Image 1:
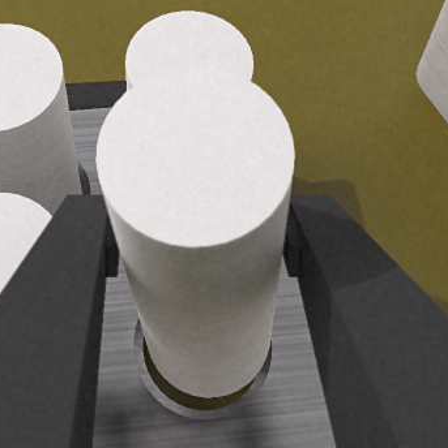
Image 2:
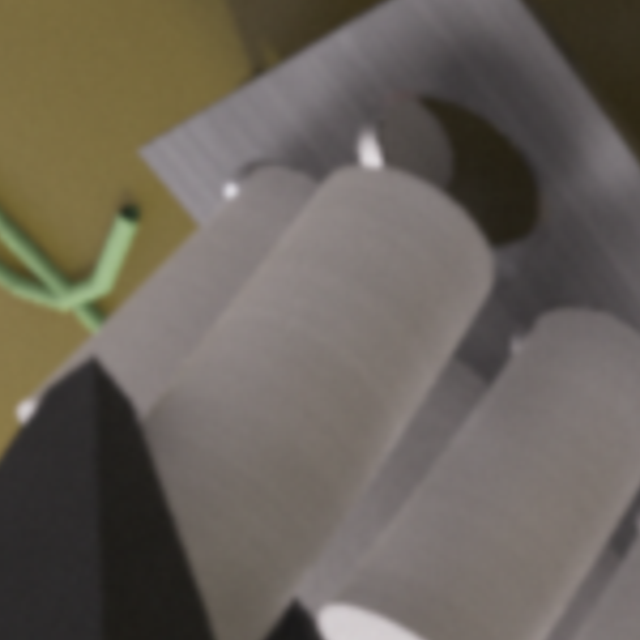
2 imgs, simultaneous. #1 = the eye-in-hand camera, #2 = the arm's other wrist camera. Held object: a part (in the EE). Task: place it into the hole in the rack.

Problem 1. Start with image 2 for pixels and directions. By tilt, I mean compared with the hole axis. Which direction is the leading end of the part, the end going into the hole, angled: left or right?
left
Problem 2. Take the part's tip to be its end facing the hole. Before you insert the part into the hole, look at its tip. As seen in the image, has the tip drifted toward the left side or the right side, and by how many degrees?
The left side, 5 degrees
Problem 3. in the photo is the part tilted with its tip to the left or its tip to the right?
left
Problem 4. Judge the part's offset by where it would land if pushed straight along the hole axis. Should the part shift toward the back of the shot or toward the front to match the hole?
Toward the back
